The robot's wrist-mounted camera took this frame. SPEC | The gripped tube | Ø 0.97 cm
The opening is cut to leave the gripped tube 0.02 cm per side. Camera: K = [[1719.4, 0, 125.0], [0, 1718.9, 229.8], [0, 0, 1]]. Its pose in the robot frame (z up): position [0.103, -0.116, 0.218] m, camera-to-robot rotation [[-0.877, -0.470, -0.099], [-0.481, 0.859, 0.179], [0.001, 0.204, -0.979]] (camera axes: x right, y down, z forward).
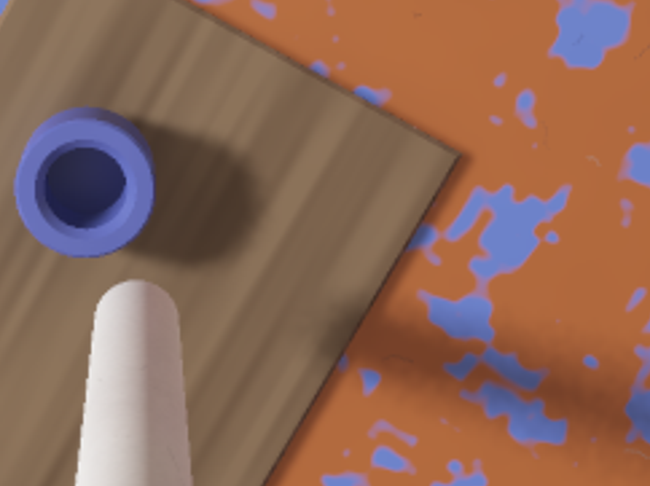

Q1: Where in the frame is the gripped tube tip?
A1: [136, 321]
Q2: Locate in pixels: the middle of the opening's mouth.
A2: [85, 189]
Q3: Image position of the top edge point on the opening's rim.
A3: [85, 148]
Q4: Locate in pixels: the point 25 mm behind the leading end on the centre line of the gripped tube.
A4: [135, 382]
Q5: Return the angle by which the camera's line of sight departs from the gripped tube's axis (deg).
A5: 14
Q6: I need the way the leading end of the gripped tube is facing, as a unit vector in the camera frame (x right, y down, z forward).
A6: [0.01, -0.20, 0.98]
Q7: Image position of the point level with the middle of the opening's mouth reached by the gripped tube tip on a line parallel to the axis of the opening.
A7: [136, 296]
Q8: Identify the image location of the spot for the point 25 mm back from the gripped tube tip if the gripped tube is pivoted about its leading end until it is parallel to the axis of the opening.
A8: [138, 384]
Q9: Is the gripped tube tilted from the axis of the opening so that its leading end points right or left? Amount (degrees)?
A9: 1 deg right
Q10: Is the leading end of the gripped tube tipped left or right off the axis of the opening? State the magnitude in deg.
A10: 1 deg right
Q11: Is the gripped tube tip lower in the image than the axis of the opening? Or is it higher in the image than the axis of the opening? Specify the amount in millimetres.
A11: 13 mm lower
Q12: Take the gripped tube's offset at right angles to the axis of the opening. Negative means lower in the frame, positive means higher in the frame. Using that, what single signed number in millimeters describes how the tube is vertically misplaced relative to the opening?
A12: -13 mm
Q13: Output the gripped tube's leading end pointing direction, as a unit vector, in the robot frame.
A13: [-0.01, 0.00, -1.00]
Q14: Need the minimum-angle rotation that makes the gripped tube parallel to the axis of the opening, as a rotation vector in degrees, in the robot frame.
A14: [0, -1, 0]
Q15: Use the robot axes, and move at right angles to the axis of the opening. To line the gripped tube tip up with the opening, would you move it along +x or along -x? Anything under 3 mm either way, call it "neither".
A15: +x
